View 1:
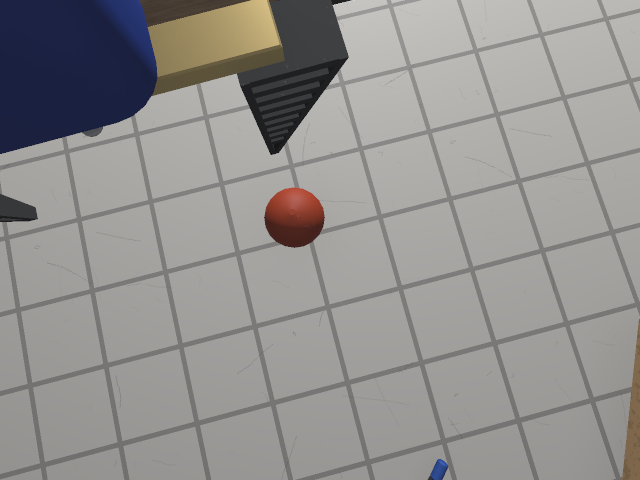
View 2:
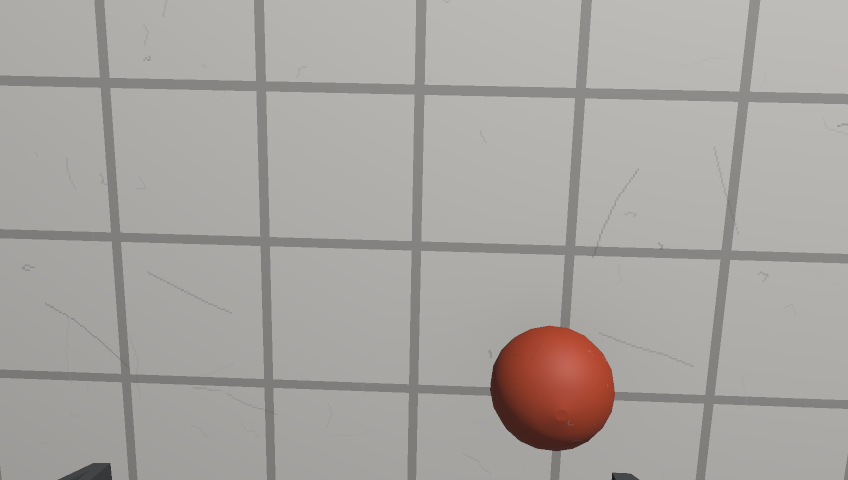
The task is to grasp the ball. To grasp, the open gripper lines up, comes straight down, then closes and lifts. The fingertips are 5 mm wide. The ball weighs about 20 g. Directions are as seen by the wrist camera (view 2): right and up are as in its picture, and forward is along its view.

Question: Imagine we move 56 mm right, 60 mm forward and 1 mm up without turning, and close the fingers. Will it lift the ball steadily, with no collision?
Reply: No.

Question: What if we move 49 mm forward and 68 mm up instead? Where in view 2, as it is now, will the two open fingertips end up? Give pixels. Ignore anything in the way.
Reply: (192, 170) and (562, 171)

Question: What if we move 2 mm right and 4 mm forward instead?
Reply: (131, 467) and (617, 476)
